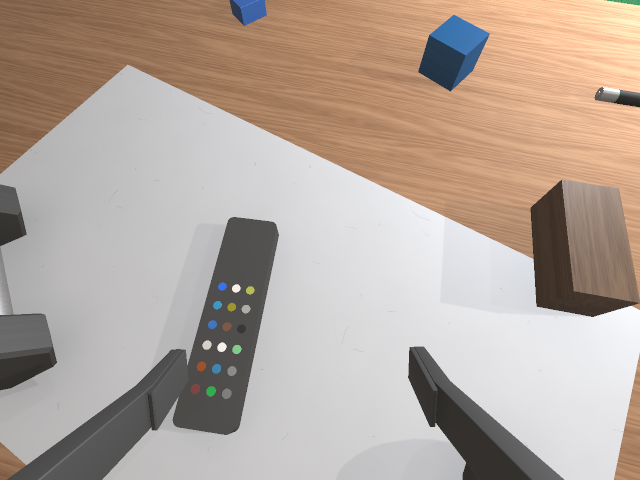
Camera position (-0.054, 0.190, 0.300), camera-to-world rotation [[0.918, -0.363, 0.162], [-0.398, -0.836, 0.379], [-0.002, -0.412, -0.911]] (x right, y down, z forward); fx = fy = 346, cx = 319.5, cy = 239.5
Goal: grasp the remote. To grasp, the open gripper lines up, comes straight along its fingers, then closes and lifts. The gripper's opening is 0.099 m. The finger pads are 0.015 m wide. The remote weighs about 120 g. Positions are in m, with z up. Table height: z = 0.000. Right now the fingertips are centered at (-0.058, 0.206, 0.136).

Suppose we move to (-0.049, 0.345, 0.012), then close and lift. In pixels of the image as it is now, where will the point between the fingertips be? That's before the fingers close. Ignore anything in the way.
(259, 226)

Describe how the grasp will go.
It's held firmly, and lifts cleanly.

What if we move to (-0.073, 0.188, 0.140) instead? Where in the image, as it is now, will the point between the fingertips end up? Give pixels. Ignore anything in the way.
(280, 420)

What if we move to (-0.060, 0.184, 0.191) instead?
(309, 426)

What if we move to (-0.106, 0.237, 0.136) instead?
(177, 341)

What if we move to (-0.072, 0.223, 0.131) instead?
(259, 341)
